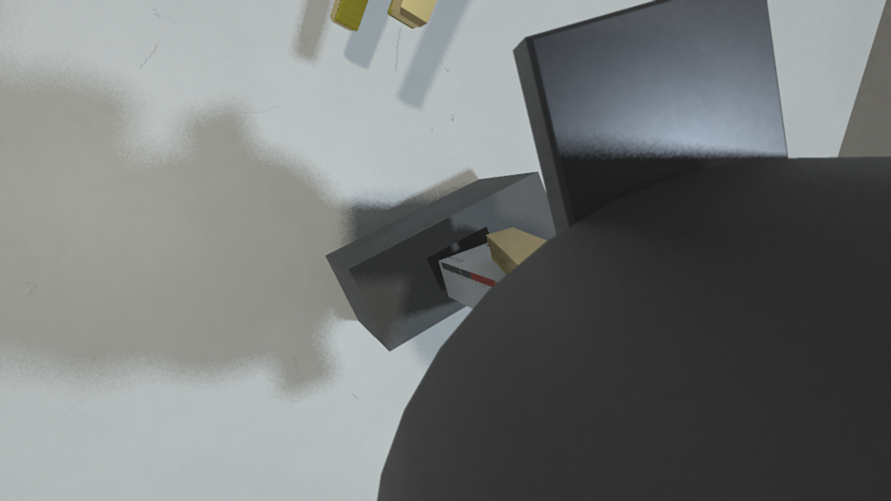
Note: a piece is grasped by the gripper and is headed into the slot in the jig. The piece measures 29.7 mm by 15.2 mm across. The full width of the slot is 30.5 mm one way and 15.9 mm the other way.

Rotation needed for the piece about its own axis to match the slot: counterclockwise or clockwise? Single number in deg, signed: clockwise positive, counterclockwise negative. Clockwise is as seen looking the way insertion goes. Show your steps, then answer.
Across its tip, its midline runs from [471, 249] to [480, 282]
Matched to the slot, that would run from [469, 250] to [482, 281]
So it's rolled about 8° clockwise
So: -8
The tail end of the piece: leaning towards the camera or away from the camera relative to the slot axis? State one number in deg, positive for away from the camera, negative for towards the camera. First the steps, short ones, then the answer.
Tip at [476, 266]
20 mm back along its center line: [499, 273]
If it were straight, that would be at [500, 272]
The difference has a component of 0.9 px towards the camera
At about 2.38 px/mm, that's 0.9 / 2.38 = 0.4 mm
Its tail end leans asin(0.4 / 20) = 1° that way, so its tip points away from the camera
So: -1
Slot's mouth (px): [464, 258]
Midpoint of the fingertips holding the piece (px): [510, 275]
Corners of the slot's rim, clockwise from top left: [426, 258], [486, 226], [499, 258], [441, 291]
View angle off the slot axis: 26 degrees
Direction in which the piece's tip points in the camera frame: [-0.36, -0.10, 0.93]
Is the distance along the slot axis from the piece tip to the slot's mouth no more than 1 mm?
No
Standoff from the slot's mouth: 11.5 mm
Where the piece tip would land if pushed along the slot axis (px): [464, 263]
